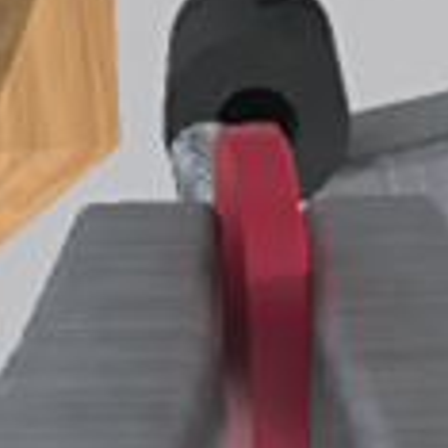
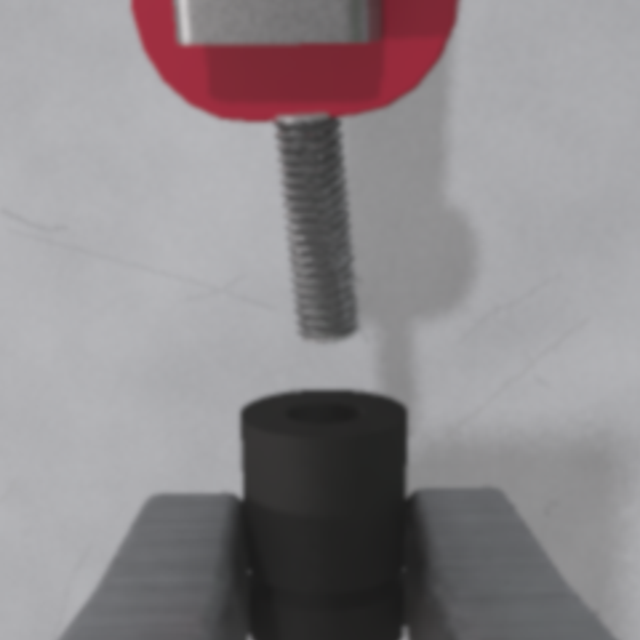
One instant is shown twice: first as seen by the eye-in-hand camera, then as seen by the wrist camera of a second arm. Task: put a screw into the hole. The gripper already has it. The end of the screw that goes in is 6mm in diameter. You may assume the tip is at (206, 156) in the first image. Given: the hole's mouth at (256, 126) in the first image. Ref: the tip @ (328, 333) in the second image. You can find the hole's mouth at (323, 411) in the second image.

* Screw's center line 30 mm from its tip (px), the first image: (262, 342)
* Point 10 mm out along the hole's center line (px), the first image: (259, 168)
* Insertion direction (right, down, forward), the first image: [-0.01, -0.43, 0.90]
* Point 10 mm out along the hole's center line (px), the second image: (322, 301)
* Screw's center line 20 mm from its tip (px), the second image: (305, 104)
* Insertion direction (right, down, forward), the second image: [0.01, 0.91, 0.42]
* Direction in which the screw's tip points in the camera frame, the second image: [0.10, 0.85, 0.51]
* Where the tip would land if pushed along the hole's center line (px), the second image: (329, 399)
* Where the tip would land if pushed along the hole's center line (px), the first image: (207, 130)
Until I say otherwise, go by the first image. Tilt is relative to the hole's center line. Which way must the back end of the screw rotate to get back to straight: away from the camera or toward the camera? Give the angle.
Toward the camera, 4°
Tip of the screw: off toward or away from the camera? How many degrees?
Toward, 4°
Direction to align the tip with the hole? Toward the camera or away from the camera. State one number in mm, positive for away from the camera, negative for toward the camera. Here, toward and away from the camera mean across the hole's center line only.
-0.2
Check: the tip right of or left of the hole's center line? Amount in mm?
Left, 4.0 mm
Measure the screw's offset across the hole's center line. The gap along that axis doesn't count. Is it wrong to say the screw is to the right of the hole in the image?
Yes
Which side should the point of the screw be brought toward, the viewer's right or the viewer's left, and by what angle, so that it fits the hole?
The viewer's right, 7°
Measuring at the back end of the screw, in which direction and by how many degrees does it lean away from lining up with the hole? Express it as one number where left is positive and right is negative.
-7°
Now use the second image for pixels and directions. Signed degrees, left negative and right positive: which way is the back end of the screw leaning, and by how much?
-5°
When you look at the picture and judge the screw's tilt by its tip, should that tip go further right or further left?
The tip should go further left.
